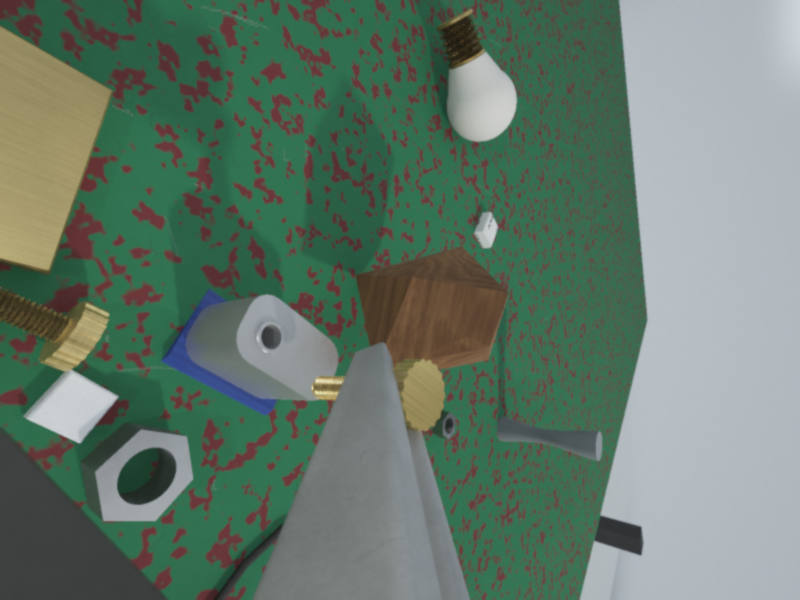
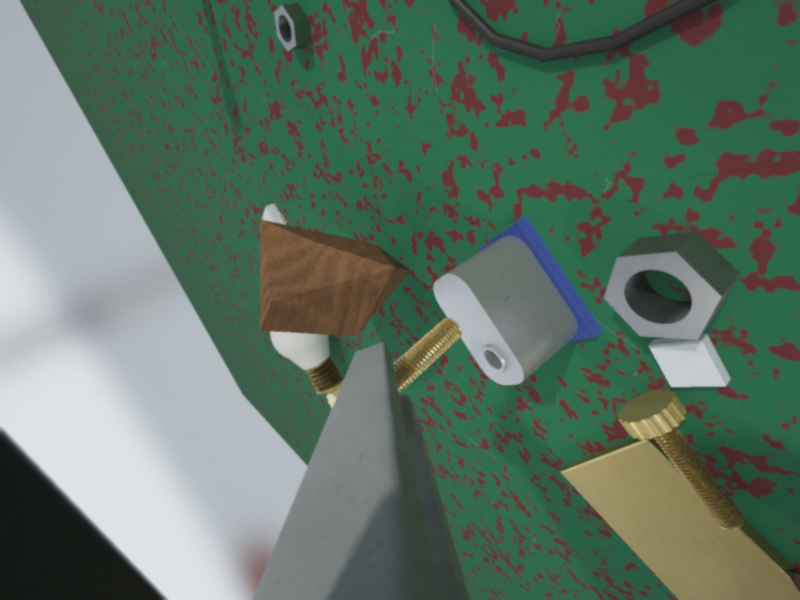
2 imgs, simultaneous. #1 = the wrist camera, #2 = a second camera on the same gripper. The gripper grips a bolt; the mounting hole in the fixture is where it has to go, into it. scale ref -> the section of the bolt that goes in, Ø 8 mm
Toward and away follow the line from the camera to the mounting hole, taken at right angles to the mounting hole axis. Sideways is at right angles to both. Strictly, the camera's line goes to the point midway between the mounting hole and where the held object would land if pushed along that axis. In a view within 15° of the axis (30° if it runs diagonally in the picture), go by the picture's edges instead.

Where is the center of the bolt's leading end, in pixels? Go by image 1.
(320, 387)
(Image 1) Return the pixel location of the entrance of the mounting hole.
(271, 336)
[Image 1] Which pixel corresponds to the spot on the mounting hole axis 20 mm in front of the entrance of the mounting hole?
(312, 333)
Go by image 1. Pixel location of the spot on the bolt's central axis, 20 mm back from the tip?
(360, 390)
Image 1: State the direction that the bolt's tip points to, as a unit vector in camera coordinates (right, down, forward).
[-0.76, 0.09, 0.65]
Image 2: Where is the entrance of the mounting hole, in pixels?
(492, 359)
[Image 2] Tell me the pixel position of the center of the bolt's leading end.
(453, 326)
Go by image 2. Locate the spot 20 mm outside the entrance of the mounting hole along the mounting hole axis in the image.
(452, 392)
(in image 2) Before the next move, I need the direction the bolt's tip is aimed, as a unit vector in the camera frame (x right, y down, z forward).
[0.70, -0.55, 0.46]
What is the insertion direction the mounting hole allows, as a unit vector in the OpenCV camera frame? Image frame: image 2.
[0.77, -0.50, 0.39]
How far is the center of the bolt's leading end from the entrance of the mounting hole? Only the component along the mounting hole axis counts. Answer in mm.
11.0 mm
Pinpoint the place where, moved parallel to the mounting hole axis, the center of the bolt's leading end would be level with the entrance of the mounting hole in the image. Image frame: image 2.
(476, 309)
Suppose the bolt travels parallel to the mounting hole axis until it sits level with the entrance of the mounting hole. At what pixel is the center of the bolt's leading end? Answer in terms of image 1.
(298, 386)
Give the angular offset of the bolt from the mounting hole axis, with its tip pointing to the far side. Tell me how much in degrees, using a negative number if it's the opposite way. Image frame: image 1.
6
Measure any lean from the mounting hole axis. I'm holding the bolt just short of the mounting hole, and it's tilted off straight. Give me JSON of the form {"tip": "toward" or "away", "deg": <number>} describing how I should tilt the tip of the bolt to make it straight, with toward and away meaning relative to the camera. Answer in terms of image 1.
{"tip": "toward", "deg": 6}
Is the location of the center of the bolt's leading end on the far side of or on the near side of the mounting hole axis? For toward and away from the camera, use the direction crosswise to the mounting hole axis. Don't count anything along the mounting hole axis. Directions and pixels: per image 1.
far side
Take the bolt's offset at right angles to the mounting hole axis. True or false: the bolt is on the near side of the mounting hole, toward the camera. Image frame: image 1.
False
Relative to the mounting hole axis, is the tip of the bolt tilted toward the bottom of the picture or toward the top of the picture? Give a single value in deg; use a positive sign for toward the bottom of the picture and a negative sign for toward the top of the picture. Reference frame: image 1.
-1
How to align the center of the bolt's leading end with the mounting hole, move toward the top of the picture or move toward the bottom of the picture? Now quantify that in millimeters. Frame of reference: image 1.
17.6 mm up
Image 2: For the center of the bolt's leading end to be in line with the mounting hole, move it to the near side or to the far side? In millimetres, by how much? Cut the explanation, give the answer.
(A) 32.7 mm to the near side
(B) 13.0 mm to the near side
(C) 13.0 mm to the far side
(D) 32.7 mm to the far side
C
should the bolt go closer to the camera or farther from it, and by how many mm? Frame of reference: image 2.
farther from the camera, 13.0 mm
